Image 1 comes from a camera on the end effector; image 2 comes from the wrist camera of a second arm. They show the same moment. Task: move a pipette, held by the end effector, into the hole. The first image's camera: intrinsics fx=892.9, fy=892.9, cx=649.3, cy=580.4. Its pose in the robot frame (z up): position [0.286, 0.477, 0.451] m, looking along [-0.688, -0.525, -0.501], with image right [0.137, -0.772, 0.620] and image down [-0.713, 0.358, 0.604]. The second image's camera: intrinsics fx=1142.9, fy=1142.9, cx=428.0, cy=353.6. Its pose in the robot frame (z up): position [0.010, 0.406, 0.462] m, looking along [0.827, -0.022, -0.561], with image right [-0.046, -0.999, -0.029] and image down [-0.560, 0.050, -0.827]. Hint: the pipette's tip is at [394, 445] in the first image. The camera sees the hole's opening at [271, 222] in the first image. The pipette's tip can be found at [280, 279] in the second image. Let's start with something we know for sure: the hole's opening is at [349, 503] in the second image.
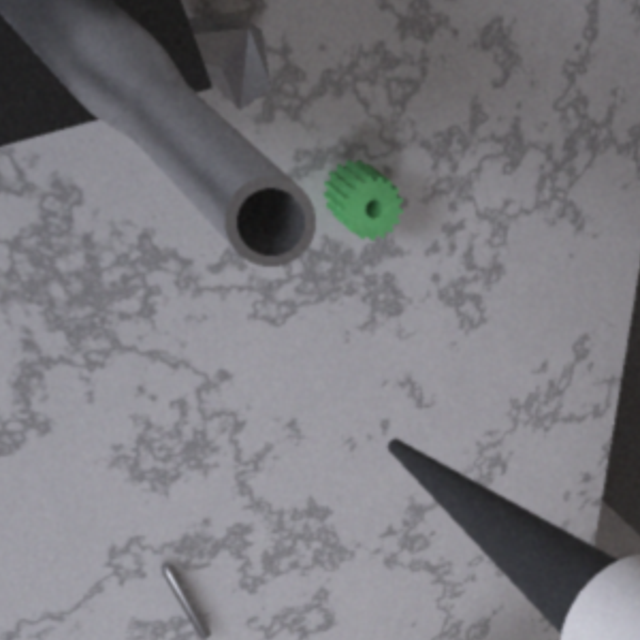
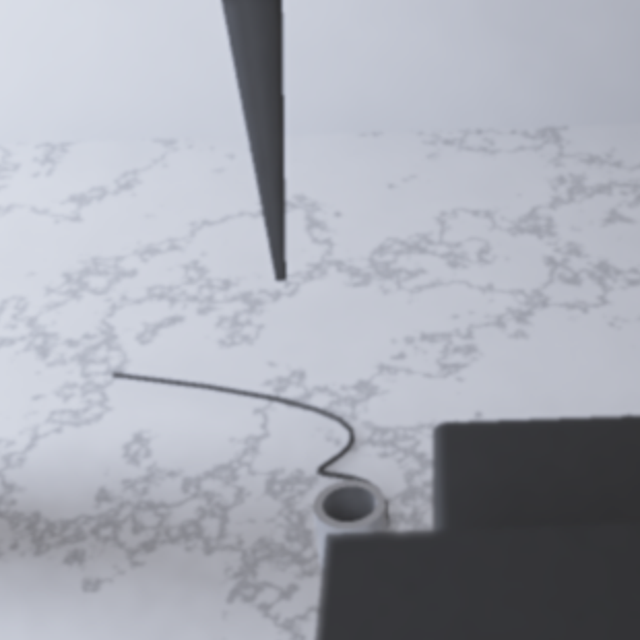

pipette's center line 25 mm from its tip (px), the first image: [480, 512]
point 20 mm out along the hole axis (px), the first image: [318, 269]
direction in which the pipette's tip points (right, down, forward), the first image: [-0.63, -0.44, 0.64]
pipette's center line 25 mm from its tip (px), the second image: [267, 153]
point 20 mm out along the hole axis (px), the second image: [343, 436]
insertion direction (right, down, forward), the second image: [0.03, 0.83, 0.56]
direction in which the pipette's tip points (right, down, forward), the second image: [0.05, 0.93, 0.37]
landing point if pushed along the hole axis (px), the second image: [309, 523]
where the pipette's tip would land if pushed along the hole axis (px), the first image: [228, 261]
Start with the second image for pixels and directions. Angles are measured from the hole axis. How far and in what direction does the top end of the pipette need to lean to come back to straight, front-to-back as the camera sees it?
12° toward the camera
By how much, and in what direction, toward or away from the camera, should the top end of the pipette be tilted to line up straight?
12° toward the camera
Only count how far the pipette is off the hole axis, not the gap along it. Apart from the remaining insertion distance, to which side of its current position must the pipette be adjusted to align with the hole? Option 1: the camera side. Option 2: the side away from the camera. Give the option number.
2
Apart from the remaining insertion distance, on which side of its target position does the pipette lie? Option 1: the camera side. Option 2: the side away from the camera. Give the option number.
1
